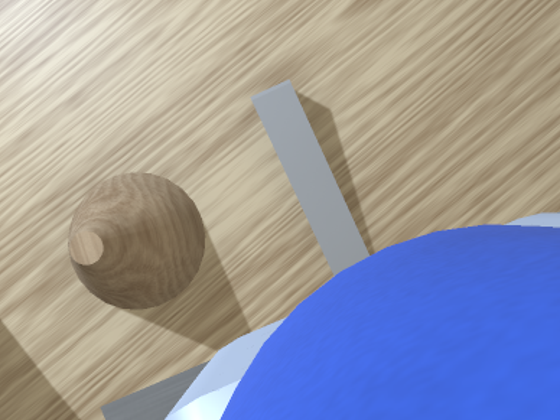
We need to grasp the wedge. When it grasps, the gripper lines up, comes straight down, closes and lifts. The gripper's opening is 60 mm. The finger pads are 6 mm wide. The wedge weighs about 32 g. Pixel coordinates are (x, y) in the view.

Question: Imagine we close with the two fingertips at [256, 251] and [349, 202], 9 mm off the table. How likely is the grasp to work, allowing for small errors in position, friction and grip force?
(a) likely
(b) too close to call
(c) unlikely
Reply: c
